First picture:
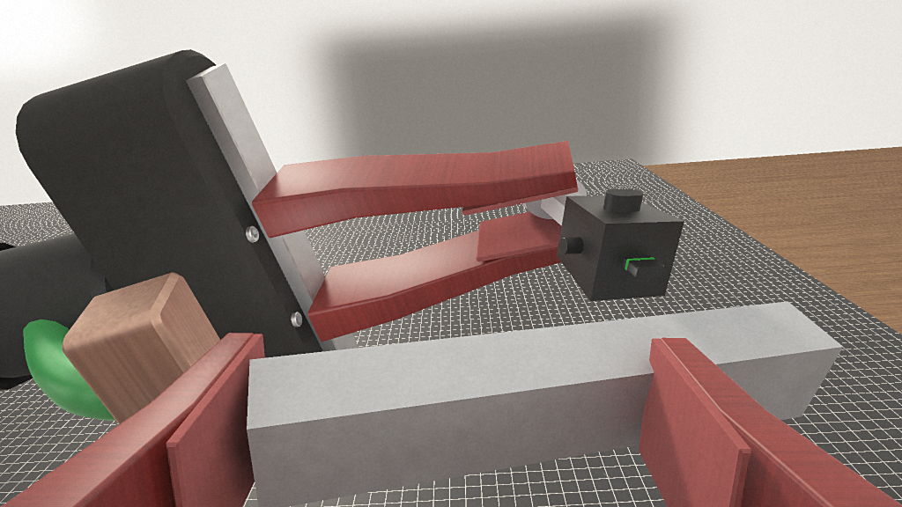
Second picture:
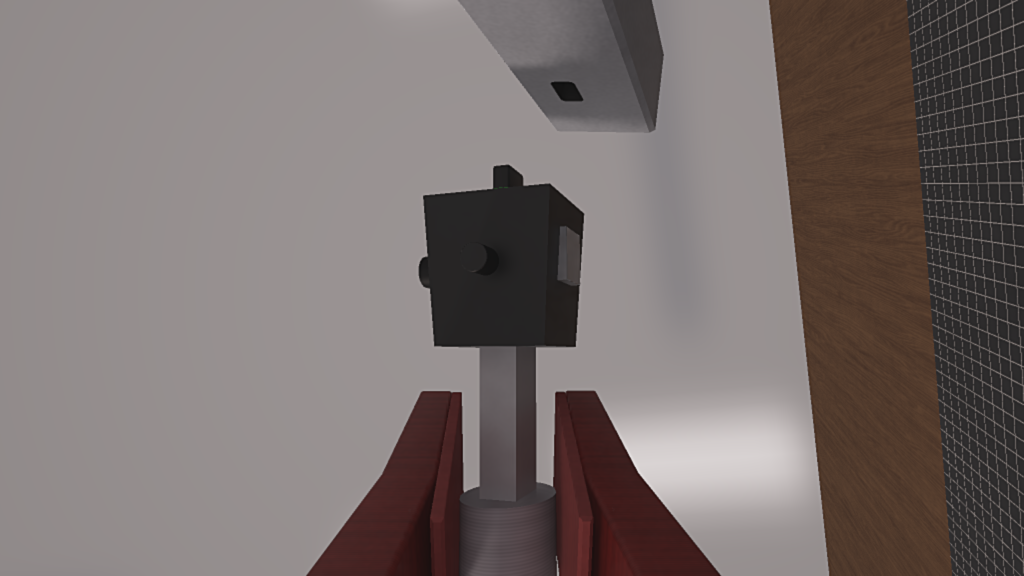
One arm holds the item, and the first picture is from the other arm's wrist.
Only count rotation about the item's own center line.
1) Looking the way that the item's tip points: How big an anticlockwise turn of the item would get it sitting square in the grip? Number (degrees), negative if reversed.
-21
